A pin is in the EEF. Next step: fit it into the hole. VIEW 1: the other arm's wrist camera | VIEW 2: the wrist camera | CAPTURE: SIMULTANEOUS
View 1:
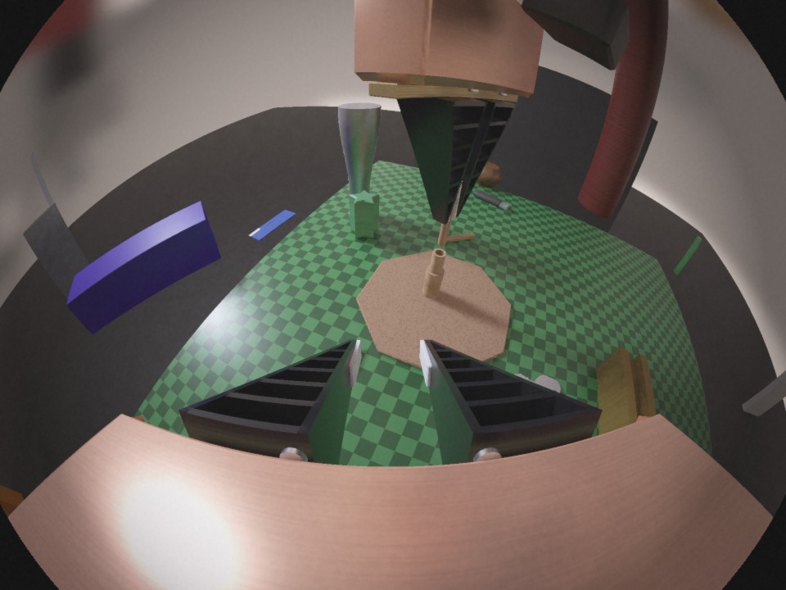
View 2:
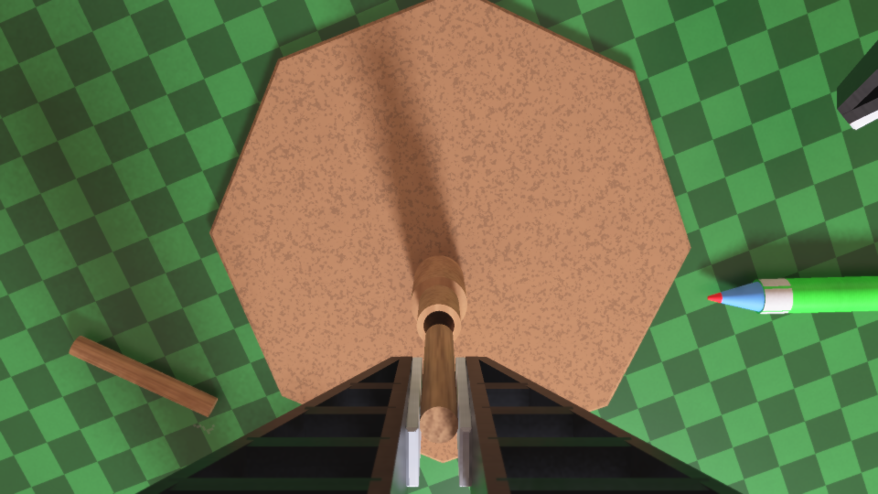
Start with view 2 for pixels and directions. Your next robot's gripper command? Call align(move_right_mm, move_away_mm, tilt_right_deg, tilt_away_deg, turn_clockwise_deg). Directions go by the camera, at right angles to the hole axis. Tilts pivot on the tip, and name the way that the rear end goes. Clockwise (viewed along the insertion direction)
align(-0.1, 0.0, 0, 0, 0)
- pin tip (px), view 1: (441, 243)
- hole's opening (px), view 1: (439, 252)
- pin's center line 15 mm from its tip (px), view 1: (445, 226)
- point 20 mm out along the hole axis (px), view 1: (444, 229)
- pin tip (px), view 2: (439, 337)
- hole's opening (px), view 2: (438, 325)
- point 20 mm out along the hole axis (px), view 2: (438, 357)
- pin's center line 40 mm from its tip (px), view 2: (438, 420)
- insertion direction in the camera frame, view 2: [0.00, -0.19, 0.98]
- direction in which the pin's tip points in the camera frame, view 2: [0.00, -0.18, 0.98]
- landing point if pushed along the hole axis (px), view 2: (439, 325)
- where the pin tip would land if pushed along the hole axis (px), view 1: (439, 252)
